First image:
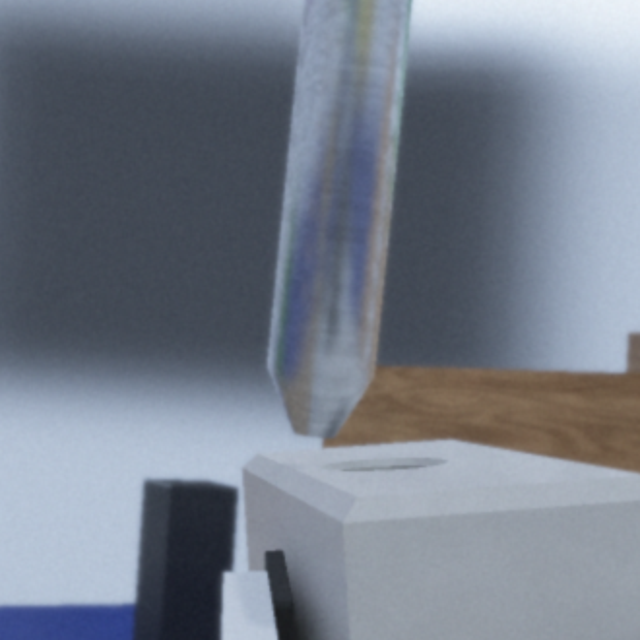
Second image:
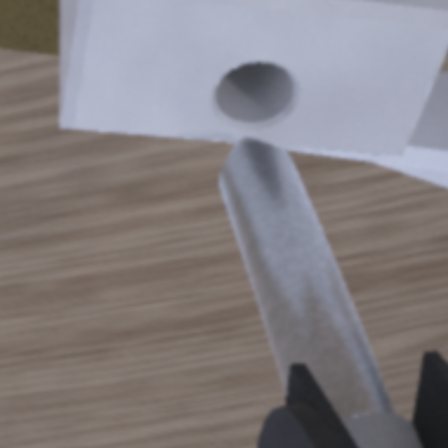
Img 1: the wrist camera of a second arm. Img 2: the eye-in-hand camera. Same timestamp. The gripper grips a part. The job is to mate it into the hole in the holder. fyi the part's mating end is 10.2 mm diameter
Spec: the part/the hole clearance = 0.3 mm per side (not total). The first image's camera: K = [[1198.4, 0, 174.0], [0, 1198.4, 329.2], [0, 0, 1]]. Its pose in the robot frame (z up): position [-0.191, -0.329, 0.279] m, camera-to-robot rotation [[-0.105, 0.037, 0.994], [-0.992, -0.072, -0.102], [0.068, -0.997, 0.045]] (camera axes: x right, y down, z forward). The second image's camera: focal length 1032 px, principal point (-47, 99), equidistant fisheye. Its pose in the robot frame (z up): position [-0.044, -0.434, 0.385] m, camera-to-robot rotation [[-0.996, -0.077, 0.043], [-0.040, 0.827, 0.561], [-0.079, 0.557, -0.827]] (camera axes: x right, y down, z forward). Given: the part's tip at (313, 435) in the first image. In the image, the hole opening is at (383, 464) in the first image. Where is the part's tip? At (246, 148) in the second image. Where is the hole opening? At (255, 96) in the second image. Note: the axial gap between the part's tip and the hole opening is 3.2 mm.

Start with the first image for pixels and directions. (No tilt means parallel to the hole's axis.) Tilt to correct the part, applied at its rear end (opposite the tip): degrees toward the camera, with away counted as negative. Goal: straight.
-2°

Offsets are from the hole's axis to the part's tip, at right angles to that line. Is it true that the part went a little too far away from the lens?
No

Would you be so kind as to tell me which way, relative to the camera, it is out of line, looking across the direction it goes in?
Toward the camera

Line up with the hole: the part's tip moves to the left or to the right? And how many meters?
0.0064 m right

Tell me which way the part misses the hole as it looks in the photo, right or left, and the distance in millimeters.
Left, 6.4 millimeters

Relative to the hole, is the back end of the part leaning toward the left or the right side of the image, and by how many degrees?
Toward the right side, 10 degrees

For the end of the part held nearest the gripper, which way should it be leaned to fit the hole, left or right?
left
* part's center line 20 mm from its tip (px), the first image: (335, 226)
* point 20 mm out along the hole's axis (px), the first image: (369, 256)
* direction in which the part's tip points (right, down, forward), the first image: [-0.10, 0.99, 0.03]
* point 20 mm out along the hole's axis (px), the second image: (277, 207)
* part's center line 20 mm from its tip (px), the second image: (283, 246)
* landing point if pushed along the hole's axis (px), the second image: (243, 132)
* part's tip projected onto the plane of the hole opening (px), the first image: (316, 468)
